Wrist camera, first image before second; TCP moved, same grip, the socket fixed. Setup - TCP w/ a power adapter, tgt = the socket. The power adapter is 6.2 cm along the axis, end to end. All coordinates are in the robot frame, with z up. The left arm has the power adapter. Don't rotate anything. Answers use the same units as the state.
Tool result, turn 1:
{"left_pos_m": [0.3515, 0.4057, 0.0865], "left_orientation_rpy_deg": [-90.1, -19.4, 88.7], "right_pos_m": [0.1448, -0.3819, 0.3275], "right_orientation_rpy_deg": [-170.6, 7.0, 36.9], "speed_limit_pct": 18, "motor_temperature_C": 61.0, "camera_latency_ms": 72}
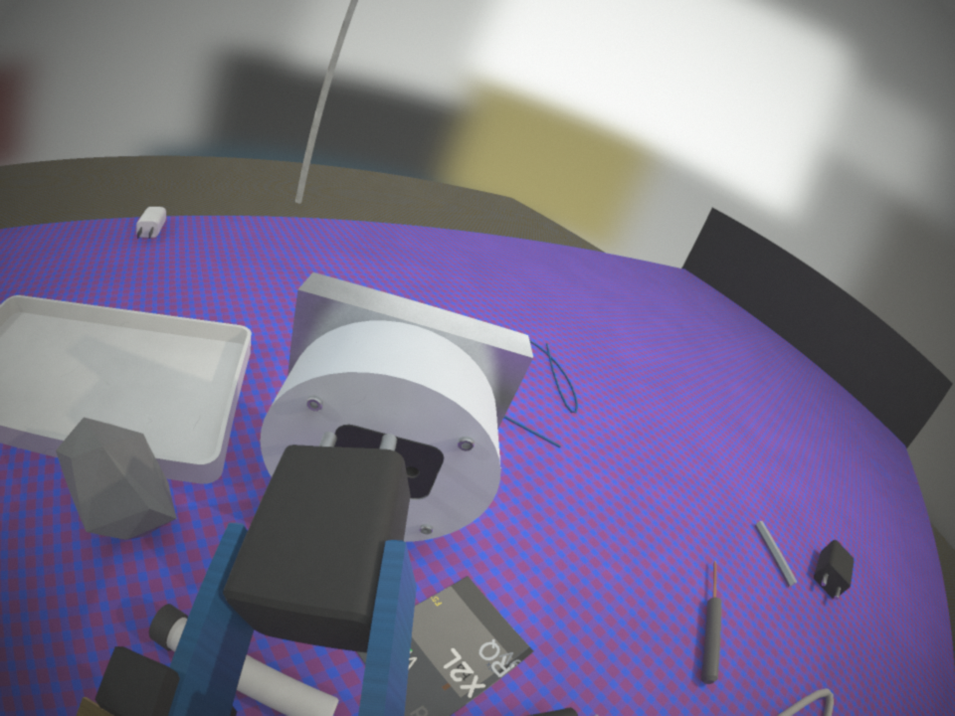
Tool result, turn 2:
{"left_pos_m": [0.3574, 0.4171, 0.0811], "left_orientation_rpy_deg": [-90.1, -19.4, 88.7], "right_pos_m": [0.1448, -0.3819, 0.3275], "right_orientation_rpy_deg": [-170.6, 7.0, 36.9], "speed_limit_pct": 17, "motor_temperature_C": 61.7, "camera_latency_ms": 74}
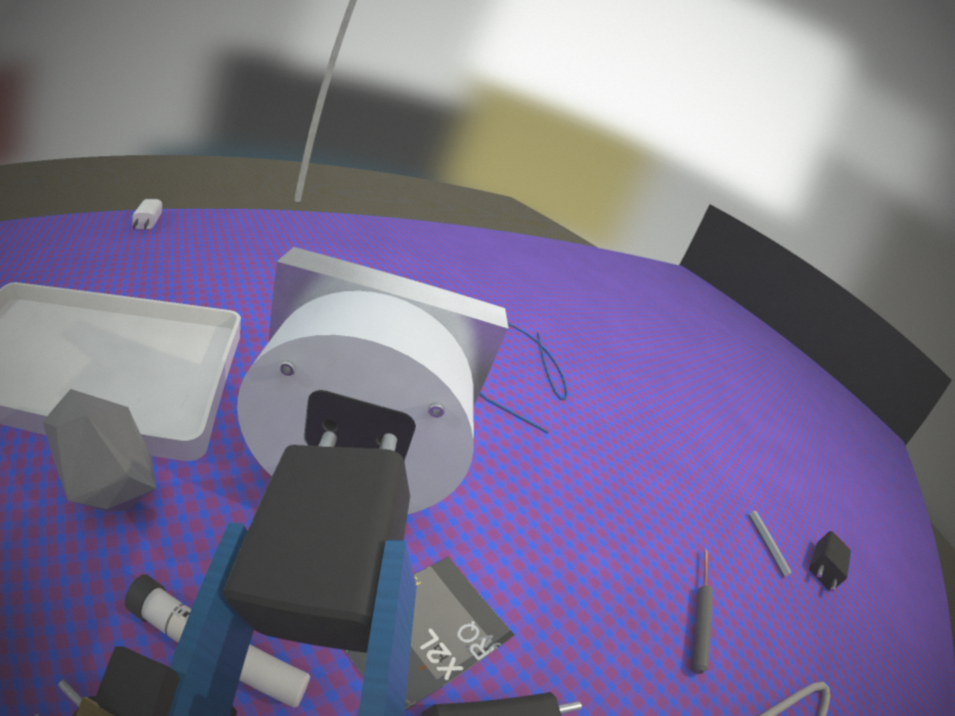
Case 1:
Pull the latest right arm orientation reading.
[-170.6, 7.0, 36.9]
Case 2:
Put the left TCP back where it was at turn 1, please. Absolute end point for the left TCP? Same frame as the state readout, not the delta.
[0.3515, 0.4057, 0.0865]
